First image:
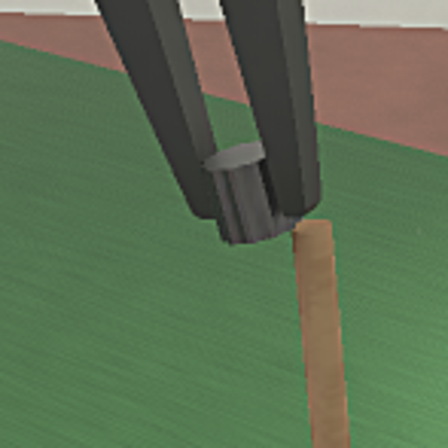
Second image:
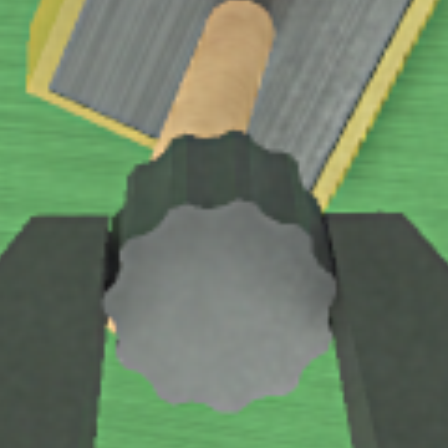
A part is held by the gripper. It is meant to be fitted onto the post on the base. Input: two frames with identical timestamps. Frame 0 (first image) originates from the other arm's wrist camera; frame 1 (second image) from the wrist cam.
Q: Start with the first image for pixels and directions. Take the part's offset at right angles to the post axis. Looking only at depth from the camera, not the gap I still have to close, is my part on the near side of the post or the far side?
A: It's on the near side.
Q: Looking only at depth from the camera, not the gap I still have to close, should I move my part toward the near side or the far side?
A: Toward the far side.
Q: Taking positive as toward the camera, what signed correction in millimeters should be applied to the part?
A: -2.6 mm
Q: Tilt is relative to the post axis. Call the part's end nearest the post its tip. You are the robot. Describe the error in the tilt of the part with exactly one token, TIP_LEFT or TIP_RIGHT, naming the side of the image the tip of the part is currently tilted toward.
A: TIP_RIGHT
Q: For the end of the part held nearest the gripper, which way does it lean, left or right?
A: left
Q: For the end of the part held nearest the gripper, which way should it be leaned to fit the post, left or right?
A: right
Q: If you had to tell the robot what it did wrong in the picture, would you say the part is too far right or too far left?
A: I'd say it's too far left.
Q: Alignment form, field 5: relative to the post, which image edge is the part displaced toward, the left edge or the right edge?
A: Left edge
